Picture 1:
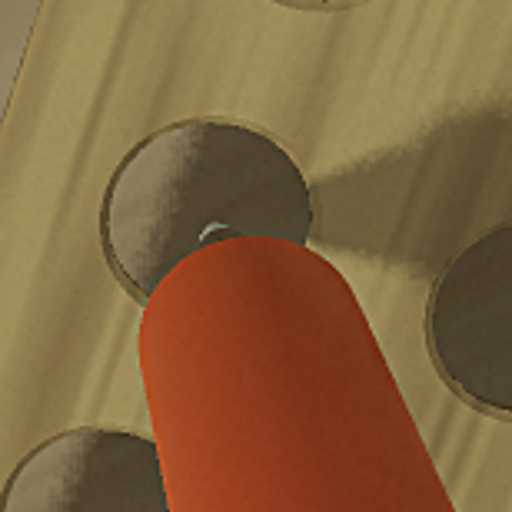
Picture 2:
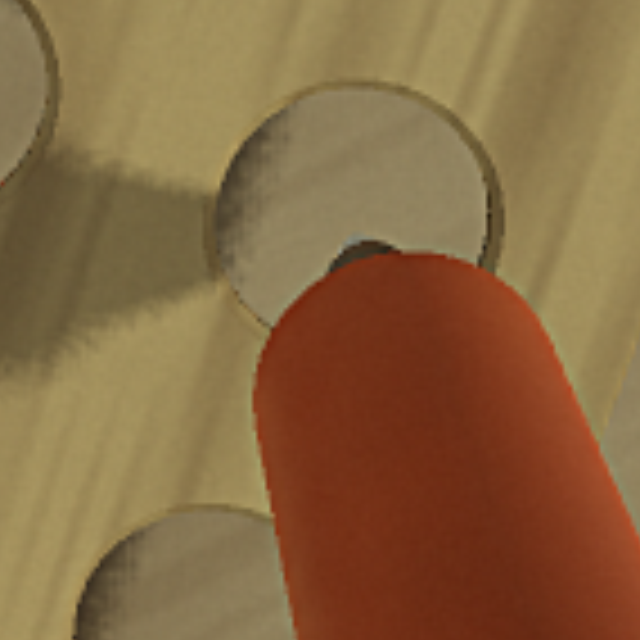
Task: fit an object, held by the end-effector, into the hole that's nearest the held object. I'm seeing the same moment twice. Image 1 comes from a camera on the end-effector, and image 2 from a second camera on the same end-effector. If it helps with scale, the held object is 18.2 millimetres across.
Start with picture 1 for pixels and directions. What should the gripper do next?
It's lined up and straight, so push it straight in.
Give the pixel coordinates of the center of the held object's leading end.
(215, 232)
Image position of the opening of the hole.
(211, 222)
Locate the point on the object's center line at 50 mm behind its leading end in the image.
(276, 420)
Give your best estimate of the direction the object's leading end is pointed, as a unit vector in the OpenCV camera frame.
[0.04, -0.26, 0.97]
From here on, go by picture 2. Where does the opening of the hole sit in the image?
(353, 226)
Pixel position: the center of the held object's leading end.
(357, 246)
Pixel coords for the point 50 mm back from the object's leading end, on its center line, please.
(440, 504)
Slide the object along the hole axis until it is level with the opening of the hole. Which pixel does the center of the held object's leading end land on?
(352, 229)
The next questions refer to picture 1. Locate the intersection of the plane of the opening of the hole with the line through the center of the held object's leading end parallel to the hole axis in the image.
(211, 220)
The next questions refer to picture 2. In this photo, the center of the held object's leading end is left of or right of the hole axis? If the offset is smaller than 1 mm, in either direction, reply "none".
none
